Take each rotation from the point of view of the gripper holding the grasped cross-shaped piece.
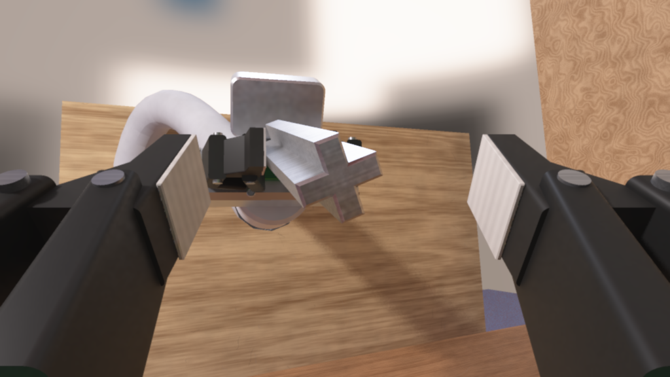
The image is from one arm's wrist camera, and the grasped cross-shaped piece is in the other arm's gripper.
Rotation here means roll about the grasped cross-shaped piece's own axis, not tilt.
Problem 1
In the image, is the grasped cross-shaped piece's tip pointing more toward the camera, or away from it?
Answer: toward

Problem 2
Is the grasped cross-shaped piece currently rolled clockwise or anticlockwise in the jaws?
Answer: clockwise

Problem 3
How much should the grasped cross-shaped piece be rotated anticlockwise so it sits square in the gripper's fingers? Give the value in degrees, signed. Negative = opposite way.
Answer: 21.9
